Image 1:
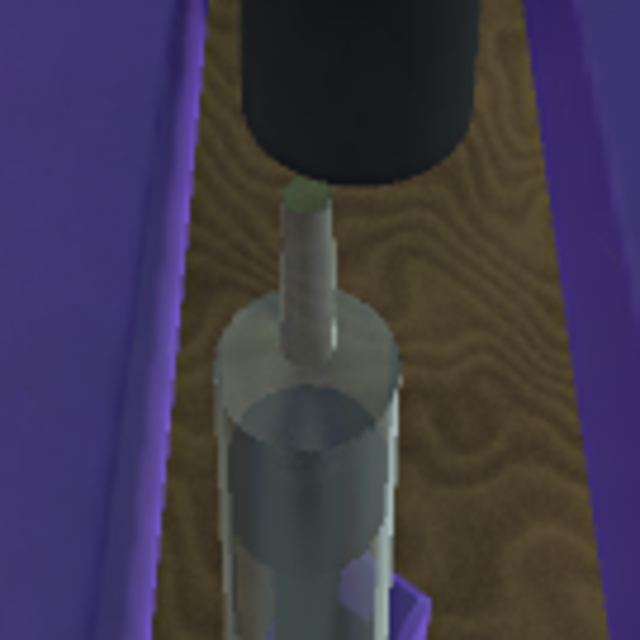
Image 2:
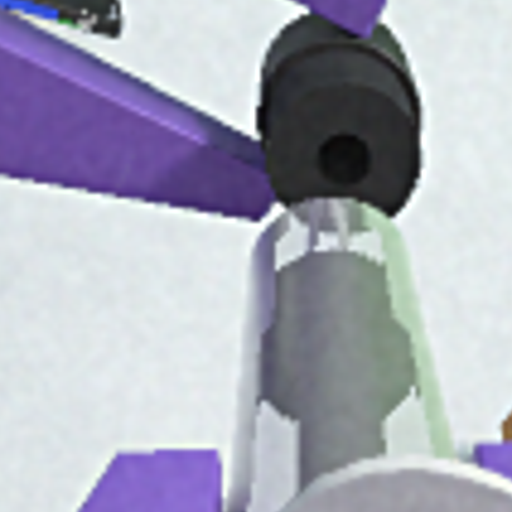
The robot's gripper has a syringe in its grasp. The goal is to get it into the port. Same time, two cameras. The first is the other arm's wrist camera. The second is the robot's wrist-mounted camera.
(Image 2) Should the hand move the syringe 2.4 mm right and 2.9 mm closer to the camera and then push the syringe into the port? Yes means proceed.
Yes. It's already straight, so go ahead.
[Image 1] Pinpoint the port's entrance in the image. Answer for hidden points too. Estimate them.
(357, 96)
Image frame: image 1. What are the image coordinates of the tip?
(307, 195)
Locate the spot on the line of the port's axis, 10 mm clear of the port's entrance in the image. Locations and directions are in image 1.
(355, 189)
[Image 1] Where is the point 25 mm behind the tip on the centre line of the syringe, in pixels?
(307, 398)
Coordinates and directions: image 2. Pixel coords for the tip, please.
(326, 214)
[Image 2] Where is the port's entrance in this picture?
(344, 160)
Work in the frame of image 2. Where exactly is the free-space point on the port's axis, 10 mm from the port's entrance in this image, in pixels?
(346, 185)
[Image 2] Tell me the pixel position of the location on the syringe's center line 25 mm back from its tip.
(331, 295)
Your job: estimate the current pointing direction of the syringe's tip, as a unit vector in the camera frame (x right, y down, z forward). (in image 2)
[0.00, -0.37, 0.93]
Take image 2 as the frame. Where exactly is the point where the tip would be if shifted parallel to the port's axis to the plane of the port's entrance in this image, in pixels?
(324, 187)
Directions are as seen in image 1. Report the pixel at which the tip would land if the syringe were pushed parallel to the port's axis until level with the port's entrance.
(307, 99)
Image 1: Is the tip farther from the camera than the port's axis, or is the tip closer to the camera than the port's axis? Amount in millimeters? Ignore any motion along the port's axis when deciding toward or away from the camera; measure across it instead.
0.4 mm closer
